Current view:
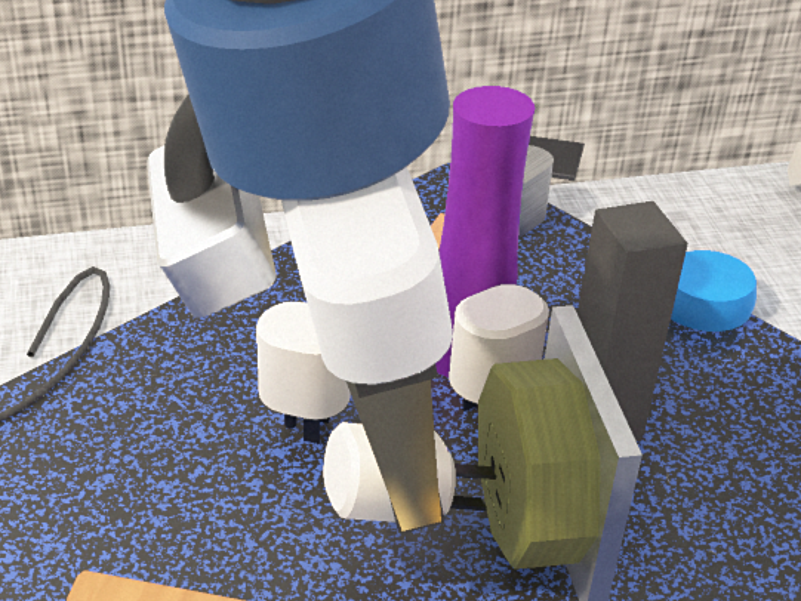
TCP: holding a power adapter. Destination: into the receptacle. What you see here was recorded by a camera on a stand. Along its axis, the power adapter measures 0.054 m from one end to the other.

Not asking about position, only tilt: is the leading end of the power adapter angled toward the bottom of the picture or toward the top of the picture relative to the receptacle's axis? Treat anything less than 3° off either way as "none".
down
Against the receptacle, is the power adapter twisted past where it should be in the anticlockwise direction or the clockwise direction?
anticlockwise
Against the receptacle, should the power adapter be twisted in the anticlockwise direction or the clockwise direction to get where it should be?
clockwise
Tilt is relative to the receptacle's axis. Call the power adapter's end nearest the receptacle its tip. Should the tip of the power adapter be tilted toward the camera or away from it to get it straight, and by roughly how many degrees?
Toward the camera, 11.2°
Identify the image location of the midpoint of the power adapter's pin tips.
(484, 480)
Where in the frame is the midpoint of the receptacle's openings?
(496, 475)
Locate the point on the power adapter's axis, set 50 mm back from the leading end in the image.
(347, 470)
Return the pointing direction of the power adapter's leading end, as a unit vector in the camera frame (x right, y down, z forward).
[0.97, 0.09, 0.23]
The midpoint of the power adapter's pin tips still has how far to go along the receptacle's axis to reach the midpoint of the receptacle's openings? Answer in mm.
5.4 mm
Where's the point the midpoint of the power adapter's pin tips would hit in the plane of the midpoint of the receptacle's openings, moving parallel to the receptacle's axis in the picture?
(499, 479)
